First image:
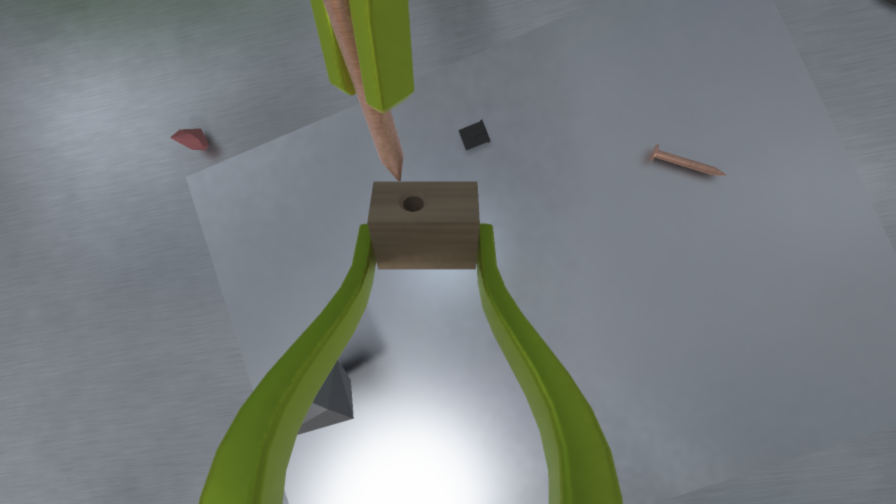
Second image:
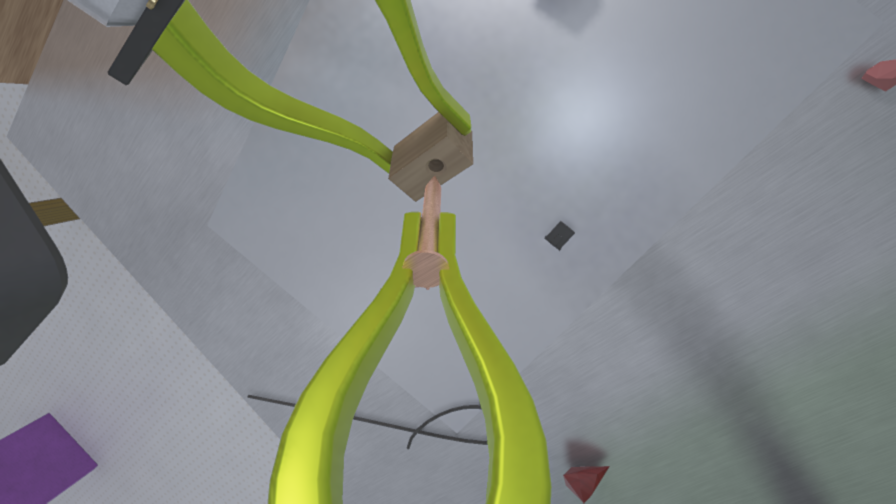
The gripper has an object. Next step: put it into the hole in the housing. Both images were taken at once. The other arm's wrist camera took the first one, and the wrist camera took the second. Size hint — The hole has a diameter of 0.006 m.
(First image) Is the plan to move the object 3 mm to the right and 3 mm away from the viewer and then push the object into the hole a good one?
Not yet. Tilt the object's rear end 7° to the right and 7° away from the viewer, pivoting on its leading end. Then make that move, and guide it straight in.
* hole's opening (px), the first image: x=413, y=201
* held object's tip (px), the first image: x=399, y=179
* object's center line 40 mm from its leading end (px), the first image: x=351, y=33
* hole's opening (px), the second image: x=435, y=167
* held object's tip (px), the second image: x=434, y=177
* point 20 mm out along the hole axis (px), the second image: x=433, y=202
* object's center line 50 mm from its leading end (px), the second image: x=426, y=267
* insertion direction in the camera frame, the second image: [0.02, -0.75, 0.66]
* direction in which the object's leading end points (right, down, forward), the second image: [0.02, -0.63, 0.78]
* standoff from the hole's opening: 11 mm
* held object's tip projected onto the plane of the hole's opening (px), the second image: x=435, y=158
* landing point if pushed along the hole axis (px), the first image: x=402, y=209
